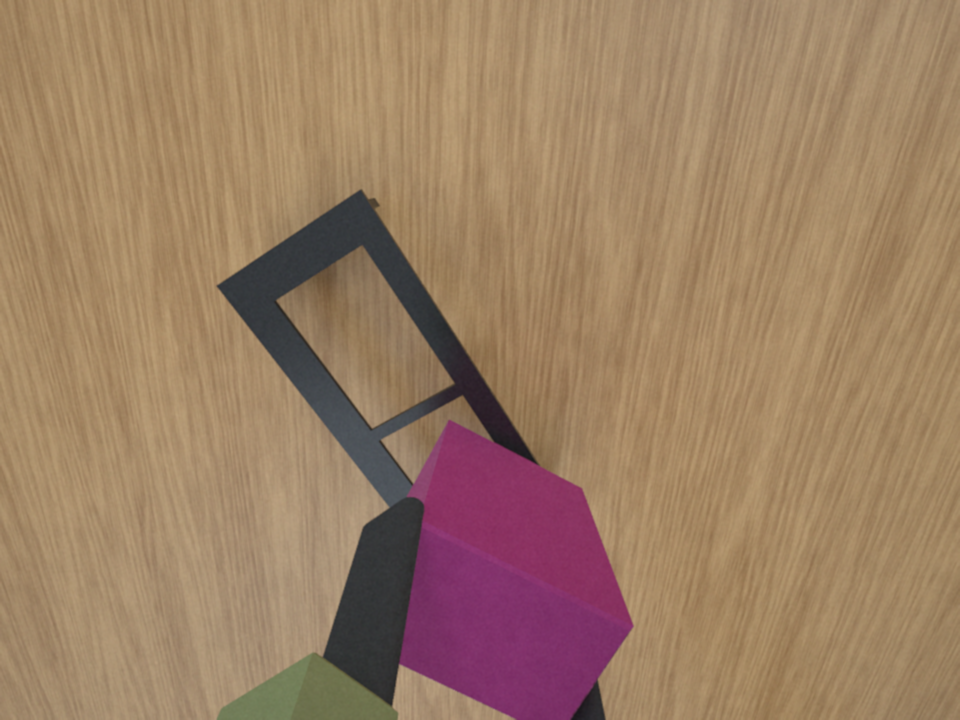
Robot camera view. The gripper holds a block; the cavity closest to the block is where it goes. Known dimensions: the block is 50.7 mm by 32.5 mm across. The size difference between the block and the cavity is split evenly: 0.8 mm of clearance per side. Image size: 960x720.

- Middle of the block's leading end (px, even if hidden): (493, 492)
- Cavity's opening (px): (460, 476)
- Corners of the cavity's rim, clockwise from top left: (378, 441), (462, 395), (539, 510), (459, 548)
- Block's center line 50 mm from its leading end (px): (492, 584)
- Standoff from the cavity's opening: 6.1 mm
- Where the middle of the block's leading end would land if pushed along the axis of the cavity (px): (493, 482)
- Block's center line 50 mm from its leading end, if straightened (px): (489, 611)
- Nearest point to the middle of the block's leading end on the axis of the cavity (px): (459, 486)
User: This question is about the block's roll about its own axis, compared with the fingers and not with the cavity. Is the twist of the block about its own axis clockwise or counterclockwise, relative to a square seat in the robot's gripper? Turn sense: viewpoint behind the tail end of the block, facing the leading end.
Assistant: Counterclockwise
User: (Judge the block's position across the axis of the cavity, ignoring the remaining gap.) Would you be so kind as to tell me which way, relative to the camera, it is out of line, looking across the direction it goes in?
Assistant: Away from the camera
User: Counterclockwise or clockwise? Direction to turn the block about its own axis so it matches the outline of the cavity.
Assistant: Clockwise
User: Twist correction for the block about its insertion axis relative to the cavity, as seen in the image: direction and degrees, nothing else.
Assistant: clockwise 31°
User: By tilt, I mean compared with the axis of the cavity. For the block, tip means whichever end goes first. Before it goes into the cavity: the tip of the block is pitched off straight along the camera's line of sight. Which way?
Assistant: Away from the lens
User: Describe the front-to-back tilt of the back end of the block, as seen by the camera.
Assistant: Leaning toward the camera
